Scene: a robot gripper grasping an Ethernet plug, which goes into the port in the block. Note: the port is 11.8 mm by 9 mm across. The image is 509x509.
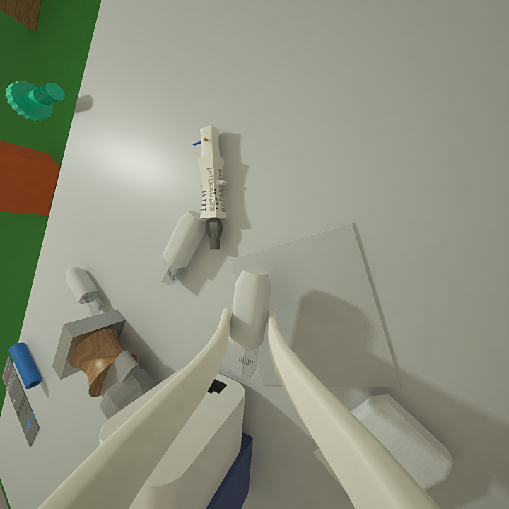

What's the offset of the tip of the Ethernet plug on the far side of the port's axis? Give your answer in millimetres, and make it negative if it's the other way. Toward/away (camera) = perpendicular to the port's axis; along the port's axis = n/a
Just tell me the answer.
-17

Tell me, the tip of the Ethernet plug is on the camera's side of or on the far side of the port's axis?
Camera's side

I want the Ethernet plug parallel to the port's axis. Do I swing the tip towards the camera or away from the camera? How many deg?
Towards, 3 degrees

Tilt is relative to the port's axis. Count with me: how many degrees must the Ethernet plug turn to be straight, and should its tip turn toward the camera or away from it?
3 degrees, toward the camera.

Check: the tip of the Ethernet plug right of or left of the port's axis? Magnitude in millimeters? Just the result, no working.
Right, 14 mm

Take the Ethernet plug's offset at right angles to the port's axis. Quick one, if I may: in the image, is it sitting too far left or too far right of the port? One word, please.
right

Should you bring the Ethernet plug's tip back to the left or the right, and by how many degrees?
The right, 3°

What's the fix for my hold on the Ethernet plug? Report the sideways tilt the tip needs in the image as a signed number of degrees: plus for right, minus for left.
3°

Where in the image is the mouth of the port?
[213, 384]

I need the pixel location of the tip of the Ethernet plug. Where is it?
[241, 369]

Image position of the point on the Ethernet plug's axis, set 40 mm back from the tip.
[253, 289]

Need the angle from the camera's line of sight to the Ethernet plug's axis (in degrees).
53 degrees

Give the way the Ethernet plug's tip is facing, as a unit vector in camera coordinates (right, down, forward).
[-0.13, 0.98, 0.16]

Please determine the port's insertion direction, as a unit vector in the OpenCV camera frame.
[-0.08, 0.99, 0.10]

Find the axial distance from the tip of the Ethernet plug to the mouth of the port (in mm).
21 mm

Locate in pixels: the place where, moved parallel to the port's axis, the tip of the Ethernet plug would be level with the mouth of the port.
[238, 409]

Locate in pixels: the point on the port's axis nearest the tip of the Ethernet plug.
[216, 349]
